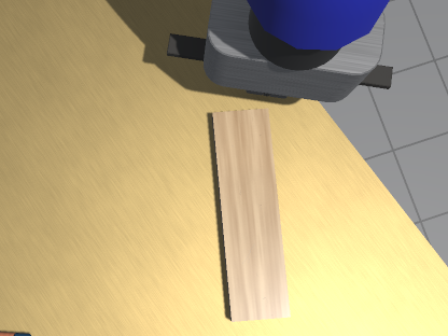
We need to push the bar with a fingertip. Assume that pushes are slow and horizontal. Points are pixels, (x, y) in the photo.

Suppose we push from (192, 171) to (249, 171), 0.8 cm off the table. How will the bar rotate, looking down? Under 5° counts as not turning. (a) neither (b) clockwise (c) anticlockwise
b
